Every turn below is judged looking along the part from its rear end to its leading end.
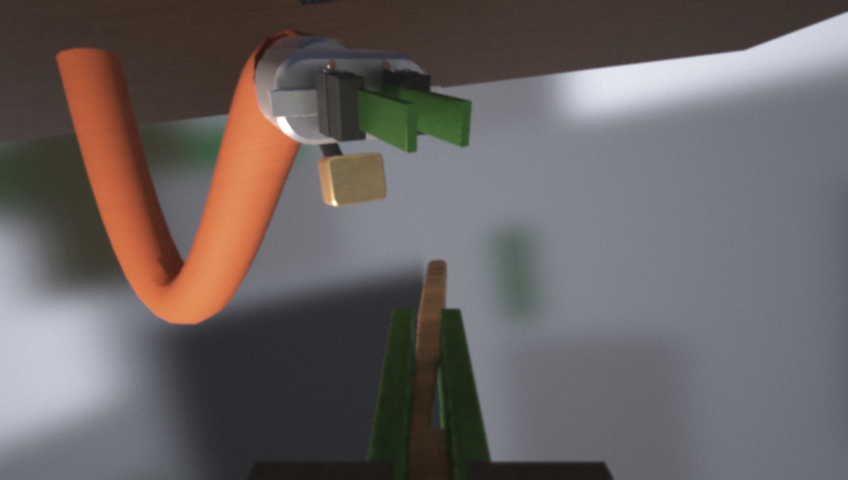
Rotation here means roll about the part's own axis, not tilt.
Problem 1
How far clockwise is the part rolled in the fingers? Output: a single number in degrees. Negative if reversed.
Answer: -5
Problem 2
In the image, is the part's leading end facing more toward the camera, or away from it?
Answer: Away
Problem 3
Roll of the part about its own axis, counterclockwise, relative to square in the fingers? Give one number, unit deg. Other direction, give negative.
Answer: 5
